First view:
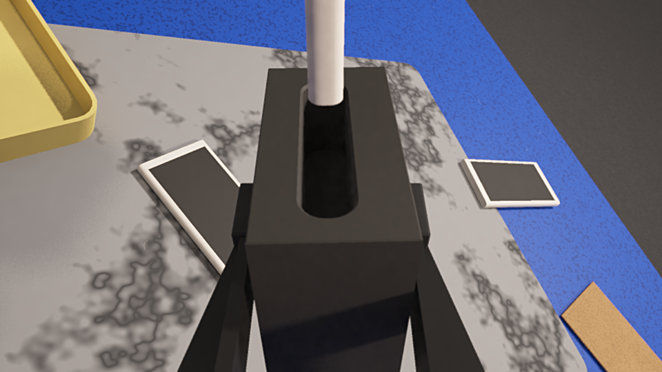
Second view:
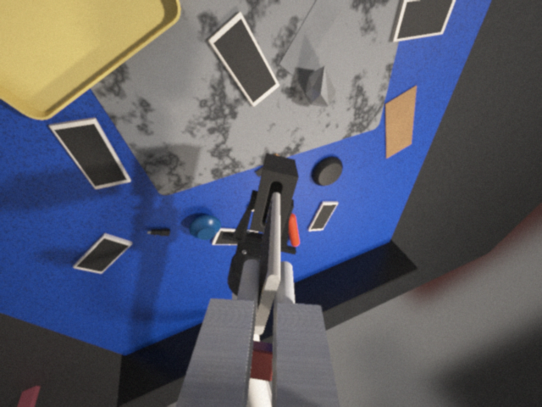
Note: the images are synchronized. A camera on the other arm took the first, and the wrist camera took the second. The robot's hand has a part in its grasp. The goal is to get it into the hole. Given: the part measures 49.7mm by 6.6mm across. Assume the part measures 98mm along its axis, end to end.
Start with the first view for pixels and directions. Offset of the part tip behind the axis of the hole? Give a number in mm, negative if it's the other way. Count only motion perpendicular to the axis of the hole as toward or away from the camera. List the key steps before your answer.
The first view: tip at (323, 44), hole at (325, 138)
The second view: tip at (270, 216), hole at (271, 206)
Let g be the gap along the axis, d the offset away from the first view's camera, and s the offset to the right in the first view
s ≈ -0.2 mm
In the first view it looks 20.8 mm out along the axis: 0.81 g + 0.59 d = 20.8
In the second view it looks 9.4 mm out along the axis: 0.47 g - 0.87 d + 0.15 s = 9.4
Solving: g = 24.1 mm, d = 2.2 mm
Answer: 2.2
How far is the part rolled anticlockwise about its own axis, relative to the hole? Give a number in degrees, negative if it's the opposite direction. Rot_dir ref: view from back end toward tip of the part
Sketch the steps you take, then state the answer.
Across its tip, its midline runs from (309, 44) to (338, 44)
Matched to the hole, that would run from (309, 44) to (338, 44)
So it's rolled about 0°
Answer: 0
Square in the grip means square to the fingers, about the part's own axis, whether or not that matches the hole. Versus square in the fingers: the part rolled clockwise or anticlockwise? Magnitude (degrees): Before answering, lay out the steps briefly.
Across its tip, its midline runs from (309, 44) to (338, 44)
Square in the fingers, that would run from (309, 46) to (338, 43)
So it's rolled about 10° clockwise
Answer: 10 deg clockwise
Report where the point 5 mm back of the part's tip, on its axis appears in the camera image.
(323, 23)
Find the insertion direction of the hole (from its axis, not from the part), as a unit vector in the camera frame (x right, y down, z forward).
[0.00, 0.75, 0.66]
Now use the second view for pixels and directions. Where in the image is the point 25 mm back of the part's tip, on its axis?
(269, 231)
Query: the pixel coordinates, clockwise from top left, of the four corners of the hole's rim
(271, 180), (283, 183), (271, 228), (260, 226)
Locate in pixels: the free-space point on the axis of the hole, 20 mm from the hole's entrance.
(270, 215)
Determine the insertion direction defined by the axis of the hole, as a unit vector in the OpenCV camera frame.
[0.03, -0.46, 0.89]
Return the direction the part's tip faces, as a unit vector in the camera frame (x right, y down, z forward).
[0.03, -0.46, 0.89]
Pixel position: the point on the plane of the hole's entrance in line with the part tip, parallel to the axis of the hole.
(271, 204)
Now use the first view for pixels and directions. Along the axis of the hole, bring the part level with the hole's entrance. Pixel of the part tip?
(324, 133)
